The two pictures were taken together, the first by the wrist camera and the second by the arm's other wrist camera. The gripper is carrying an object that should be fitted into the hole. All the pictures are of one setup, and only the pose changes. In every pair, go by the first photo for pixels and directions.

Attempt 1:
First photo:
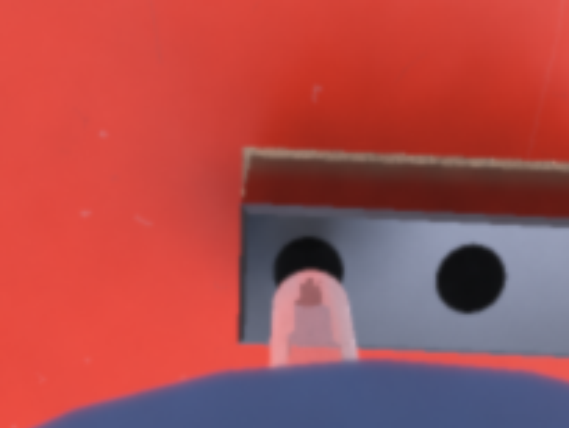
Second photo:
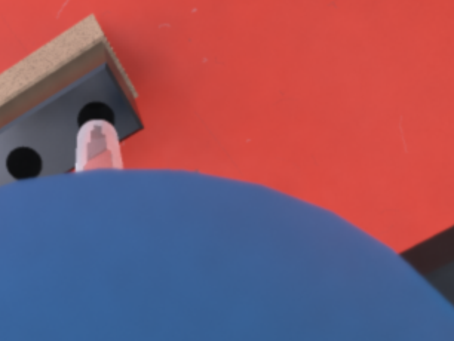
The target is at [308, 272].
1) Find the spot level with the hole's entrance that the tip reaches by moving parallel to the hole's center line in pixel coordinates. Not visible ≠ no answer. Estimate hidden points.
[308, 272]

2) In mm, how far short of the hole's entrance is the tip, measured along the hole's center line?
26 mm

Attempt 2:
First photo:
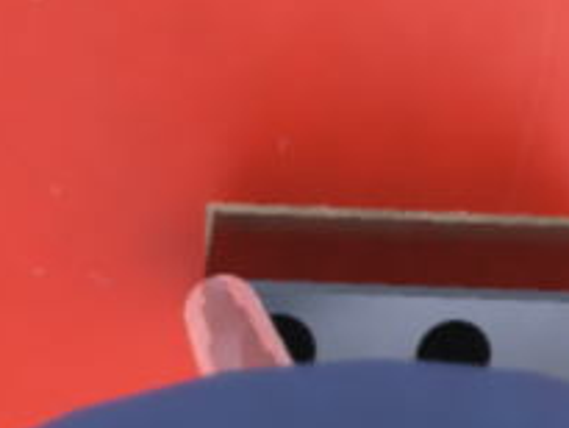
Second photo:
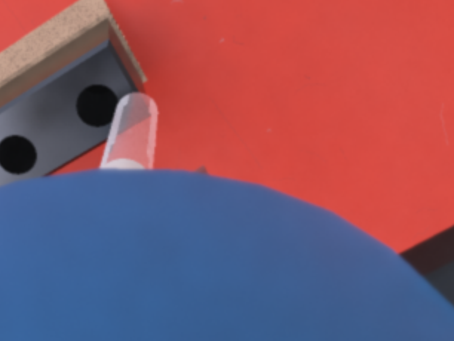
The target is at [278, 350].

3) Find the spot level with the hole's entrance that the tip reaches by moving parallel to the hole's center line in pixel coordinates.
[222, 307]

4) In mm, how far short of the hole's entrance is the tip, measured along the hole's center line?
3 mm

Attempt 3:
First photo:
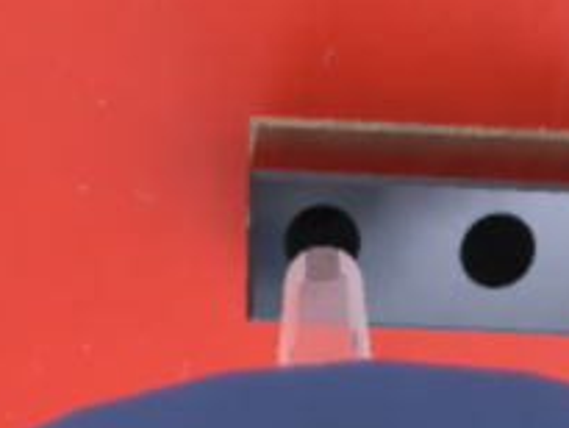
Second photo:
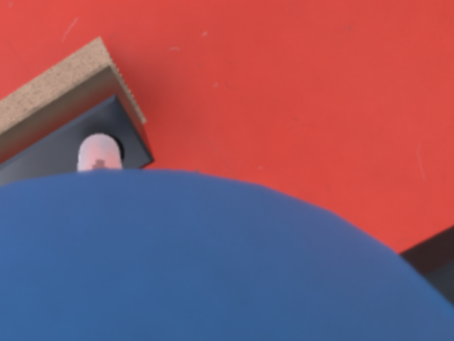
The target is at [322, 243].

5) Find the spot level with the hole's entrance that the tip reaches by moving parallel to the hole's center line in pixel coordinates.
[321, 267]

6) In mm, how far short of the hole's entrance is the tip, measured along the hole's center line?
12 mm

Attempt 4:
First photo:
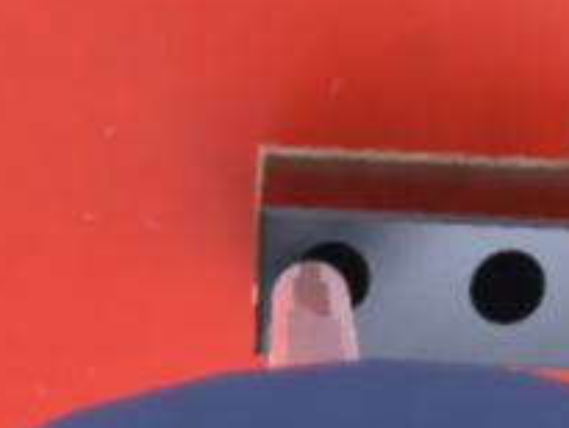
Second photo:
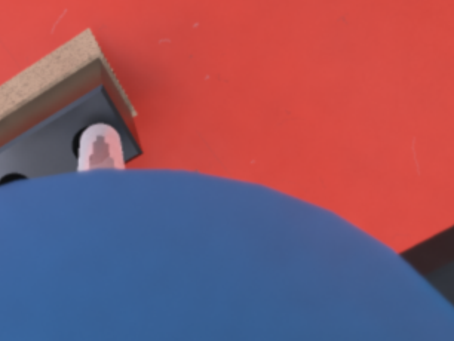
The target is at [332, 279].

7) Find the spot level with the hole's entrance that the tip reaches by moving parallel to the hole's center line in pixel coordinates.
[309, 286]

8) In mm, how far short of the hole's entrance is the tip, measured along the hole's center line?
8 mm
